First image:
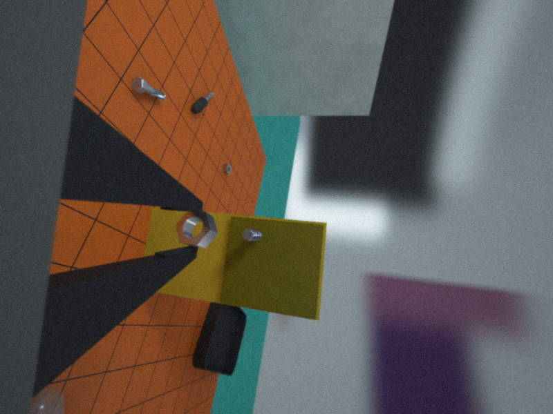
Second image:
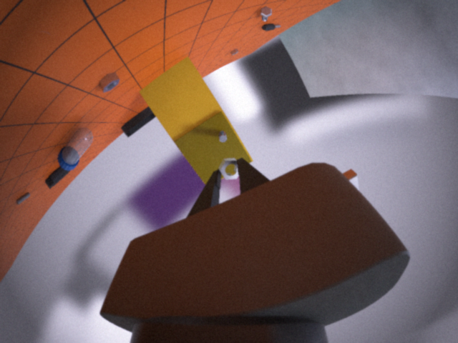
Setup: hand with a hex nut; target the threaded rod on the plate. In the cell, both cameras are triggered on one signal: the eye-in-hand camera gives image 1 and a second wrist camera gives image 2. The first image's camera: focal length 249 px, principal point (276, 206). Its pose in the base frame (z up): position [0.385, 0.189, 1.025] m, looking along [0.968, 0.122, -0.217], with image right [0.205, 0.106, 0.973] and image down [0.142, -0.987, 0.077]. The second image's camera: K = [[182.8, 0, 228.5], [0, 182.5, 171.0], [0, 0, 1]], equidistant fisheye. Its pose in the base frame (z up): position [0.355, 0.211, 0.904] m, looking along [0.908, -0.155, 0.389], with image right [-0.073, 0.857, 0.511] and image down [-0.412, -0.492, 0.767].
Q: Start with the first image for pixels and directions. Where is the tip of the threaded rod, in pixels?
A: (247, 234)
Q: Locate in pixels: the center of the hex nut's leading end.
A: (201, 231)
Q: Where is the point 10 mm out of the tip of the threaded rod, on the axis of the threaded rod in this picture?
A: (243, 234)
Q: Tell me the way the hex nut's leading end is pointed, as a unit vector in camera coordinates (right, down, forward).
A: [0.21, 0.32, 0.92]
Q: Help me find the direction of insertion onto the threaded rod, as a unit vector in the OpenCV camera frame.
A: [0.20, 0.14, 0.97]
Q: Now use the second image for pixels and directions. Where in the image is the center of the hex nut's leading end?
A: (228, 167)
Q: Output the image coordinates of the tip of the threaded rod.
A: (223, 138)
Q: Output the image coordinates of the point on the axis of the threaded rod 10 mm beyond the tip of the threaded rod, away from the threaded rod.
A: (223, 140)
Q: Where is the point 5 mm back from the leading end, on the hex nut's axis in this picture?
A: (230, 168)
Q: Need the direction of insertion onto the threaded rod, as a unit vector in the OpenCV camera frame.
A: [-0.07, -0.41, 0.91]
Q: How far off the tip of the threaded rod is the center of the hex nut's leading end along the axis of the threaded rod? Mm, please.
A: Unclear at this size: about 80 to 102 mm. A closer look would help.
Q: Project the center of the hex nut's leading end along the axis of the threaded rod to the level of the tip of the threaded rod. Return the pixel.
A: (224, 141)
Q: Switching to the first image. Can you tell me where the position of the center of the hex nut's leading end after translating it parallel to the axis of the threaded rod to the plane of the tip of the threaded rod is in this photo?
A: (252, 236)
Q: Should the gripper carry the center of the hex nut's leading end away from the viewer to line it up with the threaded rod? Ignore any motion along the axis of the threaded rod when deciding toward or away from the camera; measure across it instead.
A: yes
